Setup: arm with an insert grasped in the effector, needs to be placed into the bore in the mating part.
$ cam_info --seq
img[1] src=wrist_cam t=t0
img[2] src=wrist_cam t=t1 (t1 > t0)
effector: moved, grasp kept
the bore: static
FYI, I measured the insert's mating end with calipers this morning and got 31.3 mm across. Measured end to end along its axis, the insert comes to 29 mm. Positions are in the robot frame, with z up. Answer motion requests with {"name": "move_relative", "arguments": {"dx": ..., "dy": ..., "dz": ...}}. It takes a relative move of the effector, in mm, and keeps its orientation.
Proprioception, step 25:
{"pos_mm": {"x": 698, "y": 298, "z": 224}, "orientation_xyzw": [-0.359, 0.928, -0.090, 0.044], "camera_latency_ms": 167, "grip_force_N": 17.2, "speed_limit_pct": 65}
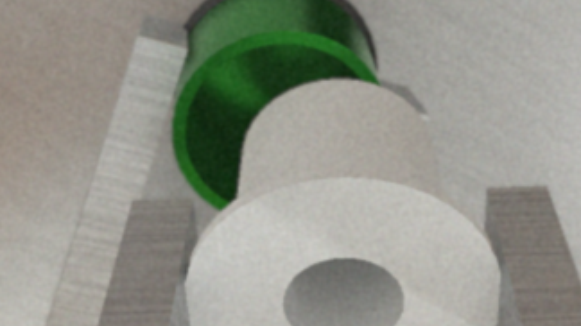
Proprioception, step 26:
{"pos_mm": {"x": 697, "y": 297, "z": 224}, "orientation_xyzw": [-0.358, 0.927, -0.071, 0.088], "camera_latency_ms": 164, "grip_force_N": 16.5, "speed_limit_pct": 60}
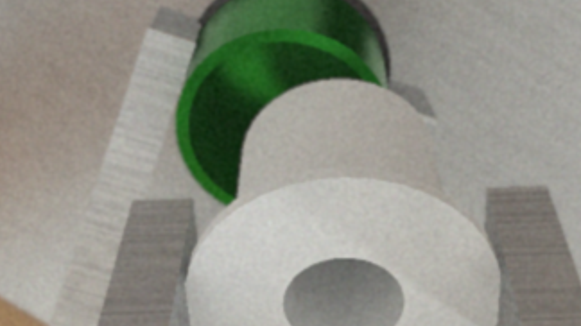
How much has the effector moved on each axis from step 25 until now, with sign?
{"x": -1, "y": -1, "z": 0}
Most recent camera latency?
164 ms
